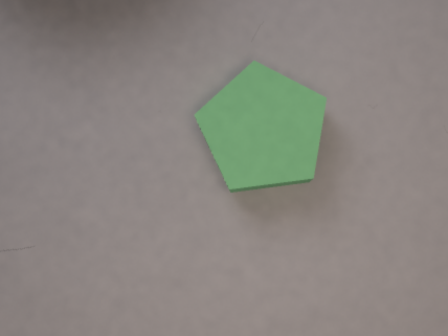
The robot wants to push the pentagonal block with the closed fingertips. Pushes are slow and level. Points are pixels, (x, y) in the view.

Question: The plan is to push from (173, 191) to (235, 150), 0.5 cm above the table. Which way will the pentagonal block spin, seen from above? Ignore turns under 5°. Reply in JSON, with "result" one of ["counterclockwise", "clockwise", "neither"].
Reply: {"result": "neither"}
